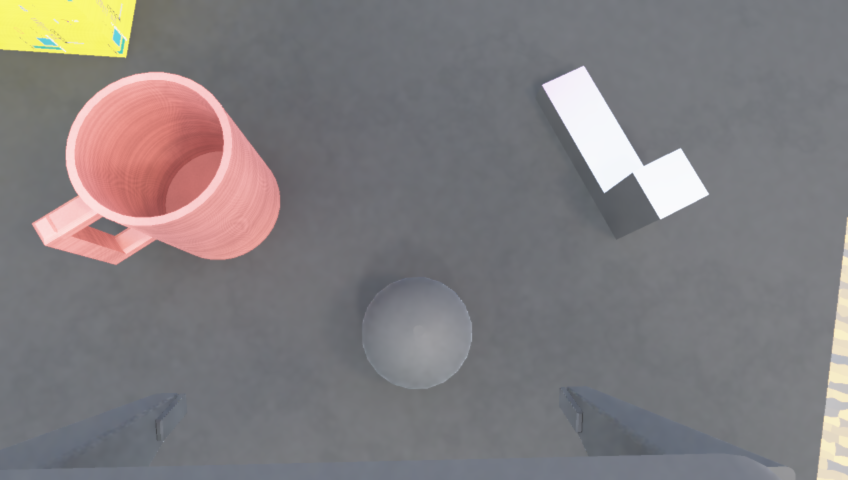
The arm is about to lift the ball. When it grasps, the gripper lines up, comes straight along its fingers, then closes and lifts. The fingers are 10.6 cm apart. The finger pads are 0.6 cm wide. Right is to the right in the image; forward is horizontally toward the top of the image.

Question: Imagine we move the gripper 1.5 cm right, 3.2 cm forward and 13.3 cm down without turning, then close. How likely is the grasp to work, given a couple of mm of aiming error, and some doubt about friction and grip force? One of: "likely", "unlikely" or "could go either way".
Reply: likely

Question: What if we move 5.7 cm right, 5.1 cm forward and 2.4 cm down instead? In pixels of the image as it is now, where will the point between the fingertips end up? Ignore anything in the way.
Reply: (541, 242)

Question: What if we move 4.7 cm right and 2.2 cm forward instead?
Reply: (535, 321)

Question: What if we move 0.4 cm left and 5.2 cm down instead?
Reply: (371, 384)

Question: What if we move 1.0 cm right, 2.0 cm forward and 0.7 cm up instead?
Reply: (413, 327)

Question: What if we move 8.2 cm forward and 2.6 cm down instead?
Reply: (384, 157)

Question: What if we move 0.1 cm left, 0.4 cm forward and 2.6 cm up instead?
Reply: (366, 393)

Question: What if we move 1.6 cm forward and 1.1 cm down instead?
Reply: (379, 340)

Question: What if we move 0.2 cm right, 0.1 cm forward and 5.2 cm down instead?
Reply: (388, 381)
